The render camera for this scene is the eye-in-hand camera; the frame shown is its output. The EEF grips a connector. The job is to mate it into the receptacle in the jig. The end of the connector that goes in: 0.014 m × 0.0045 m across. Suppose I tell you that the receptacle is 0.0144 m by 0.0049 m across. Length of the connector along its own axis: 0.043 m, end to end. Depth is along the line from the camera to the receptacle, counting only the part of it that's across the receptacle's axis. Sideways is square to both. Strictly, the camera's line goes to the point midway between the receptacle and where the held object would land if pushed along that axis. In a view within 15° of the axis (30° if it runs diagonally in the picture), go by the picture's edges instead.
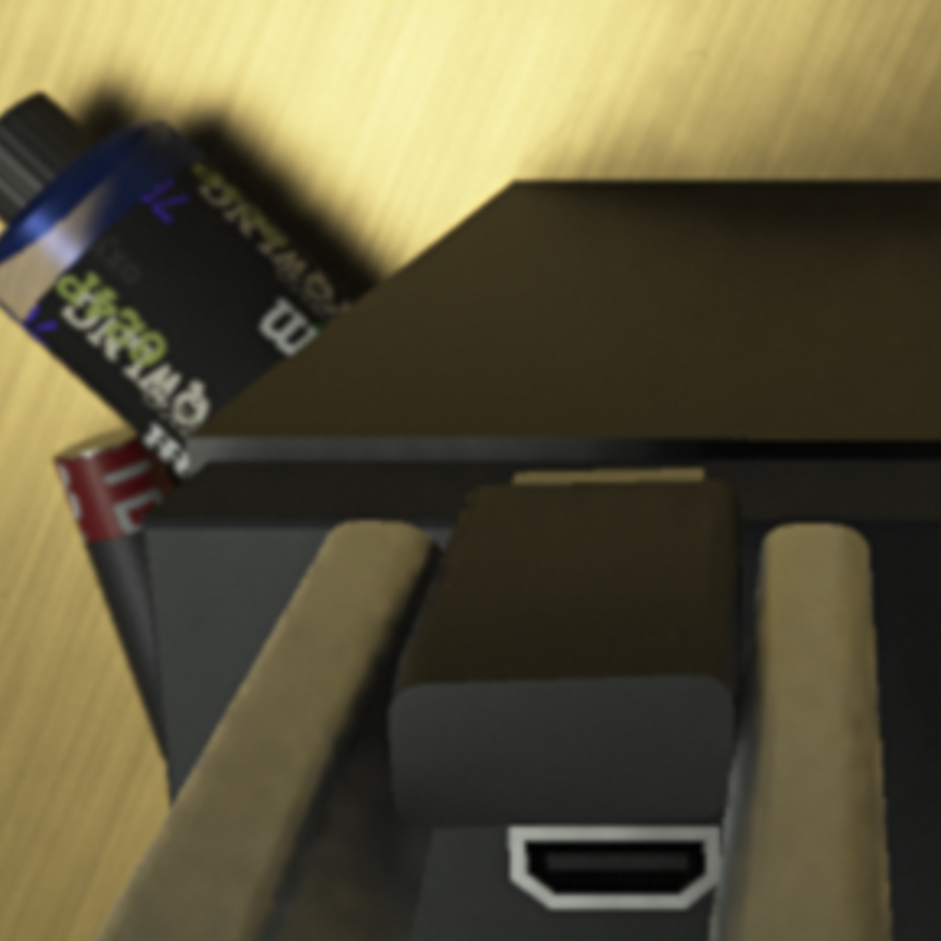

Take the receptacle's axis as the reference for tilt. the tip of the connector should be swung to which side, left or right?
right
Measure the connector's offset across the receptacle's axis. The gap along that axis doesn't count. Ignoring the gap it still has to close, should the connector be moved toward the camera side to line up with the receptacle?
No
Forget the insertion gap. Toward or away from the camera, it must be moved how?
Away from the camera
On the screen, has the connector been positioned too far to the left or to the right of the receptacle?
It has been positioned too far to the left.
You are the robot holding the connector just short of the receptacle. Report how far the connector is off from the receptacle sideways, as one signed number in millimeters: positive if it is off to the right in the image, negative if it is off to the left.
-10.6 mm
